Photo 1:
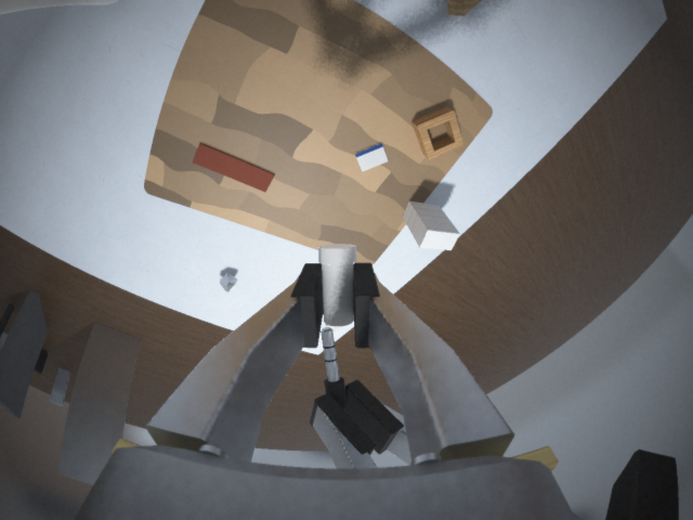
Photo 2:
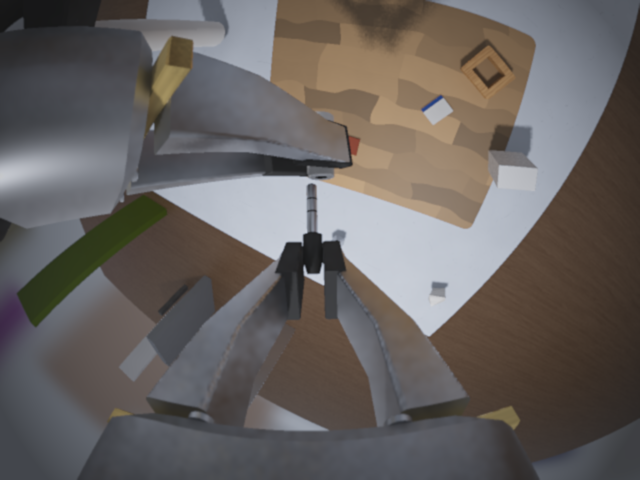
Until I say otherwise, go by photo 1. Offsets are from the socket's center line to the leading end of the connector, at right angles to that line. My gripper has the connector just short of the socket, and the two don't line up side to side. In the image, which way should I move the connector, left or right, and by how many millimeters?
Right, 6 mm
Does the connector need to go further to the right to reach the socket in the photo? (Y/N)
Y
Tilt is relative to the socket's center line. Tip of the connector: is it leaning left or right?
Left.
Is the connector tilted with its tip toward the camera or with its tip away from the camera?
It's tilted 9° with its tip away from the camera.
